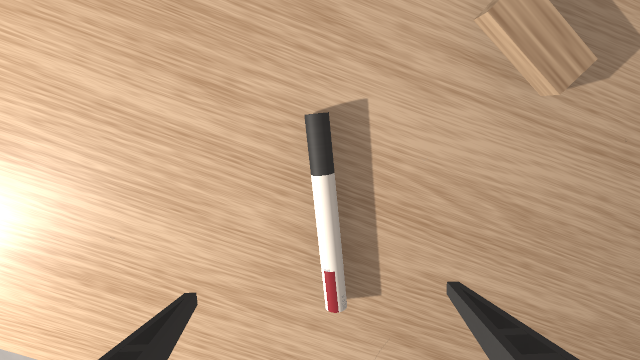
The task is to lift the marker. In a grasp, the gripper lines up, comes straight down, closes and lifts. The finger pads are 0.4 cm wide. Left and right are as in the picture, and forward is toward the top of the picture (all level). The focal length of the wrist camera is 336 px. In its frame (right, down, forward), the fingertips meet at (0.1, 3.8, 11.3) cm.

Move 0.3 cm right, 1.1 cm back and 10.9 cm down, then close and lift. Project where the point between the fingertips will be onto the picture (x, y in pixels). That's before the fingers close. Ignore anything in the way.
(323, 221)

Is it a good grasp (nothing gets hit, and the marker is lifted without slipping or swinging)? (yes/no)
no
